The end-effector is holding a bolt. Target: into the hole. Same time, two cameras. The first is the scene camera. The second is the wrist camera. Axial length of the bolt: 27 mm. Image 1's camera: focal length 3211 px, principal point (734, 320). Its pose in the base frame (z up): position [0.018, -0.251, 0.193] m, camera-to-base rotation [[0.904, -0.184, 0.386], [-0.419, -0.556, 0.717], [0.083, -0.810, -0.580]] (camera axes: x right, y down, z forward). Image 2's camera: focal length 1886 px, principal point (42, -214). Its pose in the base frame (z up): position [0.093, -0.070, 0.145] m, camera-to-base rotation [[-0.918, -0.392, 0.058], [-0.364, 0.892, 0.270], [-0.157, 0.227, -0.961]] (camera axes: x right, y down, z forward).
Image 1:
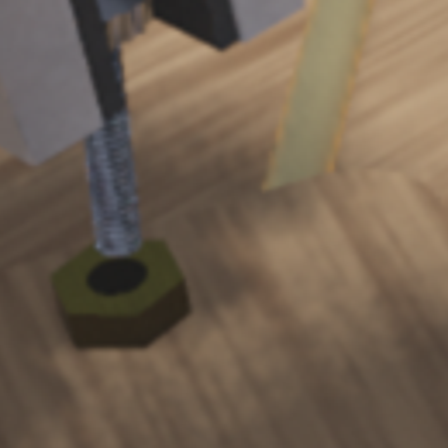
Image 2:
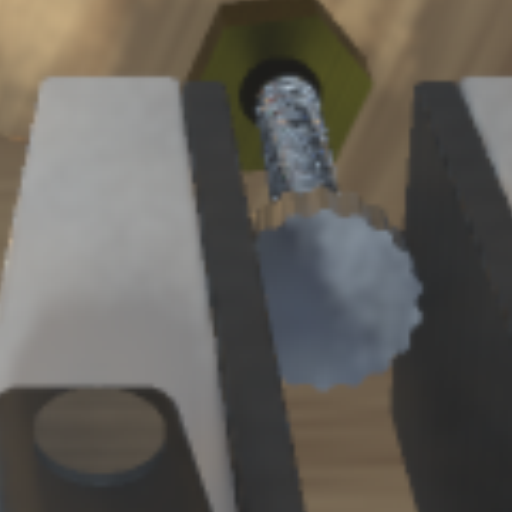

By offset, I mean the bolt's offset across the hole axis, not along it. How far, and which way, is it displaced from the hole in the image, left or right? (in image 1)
0.8 mm right

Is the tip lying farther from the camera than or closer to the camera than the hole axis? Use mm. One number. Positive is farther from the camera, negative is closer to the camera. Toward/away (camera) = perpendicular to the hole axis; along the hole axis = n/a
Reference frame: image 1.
-1.2

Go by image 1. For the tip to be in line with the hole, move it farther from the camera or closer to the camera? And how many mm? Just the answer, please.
Farther, 1.2 mm

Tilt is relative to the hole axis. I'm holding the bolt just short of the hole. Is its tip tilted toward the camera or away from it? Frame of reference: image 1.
Away from the camera.

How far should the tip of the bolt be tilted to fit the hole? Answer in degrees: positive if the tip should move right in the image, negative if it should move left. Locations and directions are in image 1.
+4°

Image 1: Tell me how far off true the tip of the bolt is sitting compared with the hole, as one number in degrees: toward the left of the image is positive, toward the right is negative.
4°
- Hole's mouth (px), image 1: (117, 276)
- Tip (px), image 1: (119, 243)
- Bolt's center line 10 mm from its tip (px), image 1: (109, 152)
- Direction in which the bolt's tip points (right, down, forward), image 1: [-0.04, 0.75, 0.66]
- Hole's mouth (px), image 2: (280, 95)
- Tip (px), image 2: (287, 104)
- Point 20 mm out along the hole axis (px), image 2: (315, 252)
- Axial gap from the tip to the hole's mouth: 4.4 mm
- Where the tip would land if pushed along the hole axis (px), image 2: (280, 75)
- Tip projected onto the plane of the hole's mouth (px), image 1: (127, 282)

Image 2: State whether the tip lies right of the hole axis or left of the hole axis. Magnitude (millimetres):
Right, 0.3 mm
